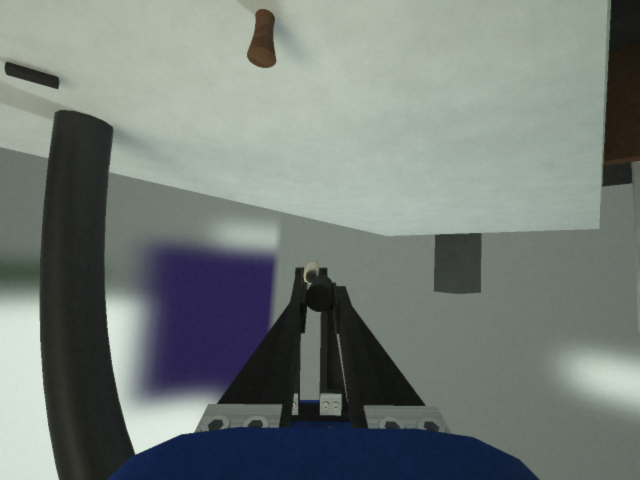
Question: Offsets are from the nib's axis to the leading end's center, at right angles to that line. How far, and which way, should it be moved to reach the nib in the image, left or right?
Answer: 8.2 mm left
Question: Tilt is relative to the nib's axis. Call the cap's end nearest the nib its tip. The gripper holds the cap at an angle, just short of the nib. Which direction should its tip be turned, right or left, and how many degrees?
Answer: Left, 3 degrees
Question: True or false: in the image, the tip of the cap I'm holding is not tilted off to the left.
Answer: True
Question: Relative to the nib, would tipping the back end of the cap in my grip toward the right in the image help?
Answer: Yes
